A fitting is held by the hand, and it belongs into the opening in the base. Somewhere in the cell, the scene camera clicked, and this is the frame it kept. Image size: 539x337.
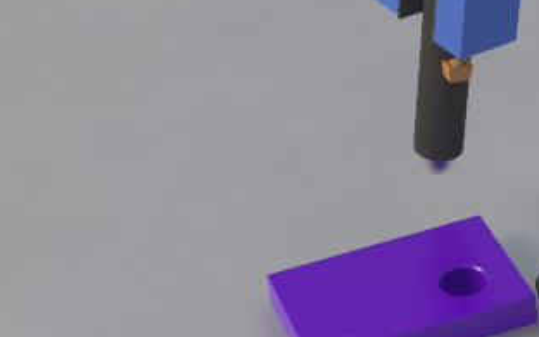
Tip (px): (436, 168)
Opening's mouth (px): (462, 280)
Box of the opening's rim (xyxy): [439, 265, 486, 295]
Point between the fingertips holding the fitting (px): (443, 22)
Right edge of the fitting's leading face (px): (448, 168)
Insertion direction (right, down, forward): [0.09, 0.86, 0.50]
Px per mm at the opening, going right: 3.8
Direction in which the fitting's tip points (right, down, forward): [-0.05, 0.87, 0.49]
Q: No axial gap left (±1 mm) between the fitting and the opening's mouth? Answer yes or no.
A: No
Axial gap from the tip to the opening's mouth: 11.0 mm
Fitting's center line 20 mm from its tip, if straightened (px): (431, 108)
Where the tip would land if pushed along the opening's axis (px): (439, 200)
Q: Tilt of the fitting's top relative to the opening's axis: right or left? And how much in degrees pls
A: 8° right
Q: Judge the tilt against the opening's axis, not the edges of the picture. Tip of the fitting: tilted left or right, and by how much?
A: Left by 8°
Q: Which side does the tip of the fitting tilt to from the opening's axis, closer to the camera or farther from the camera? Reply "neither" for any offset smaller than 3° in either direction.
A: neither
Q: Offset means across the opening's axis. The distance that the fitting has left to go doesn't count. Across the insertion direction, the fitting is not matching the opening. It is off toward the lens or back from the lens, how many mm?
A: Back from the lens, 36.9 mm.
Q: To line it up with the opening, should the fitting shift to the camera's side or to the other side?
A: the camera's side
